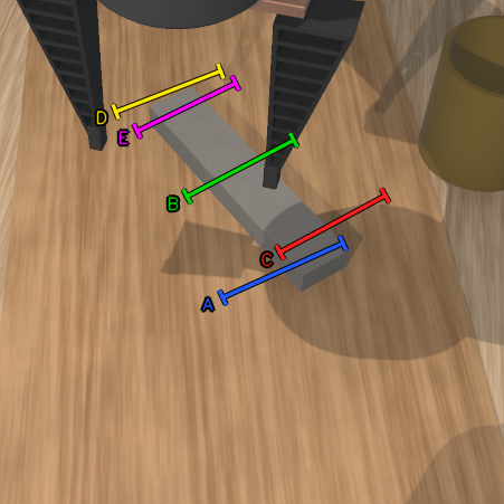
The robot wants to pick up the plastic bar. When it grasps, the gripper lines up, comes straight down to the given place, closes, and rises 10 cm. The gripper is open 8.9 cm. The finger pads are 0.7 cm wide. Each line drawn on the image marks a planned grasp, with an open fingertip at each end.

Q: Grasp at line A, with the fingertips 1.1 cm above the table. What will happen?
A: It's held firmly, and lifts cleanly.
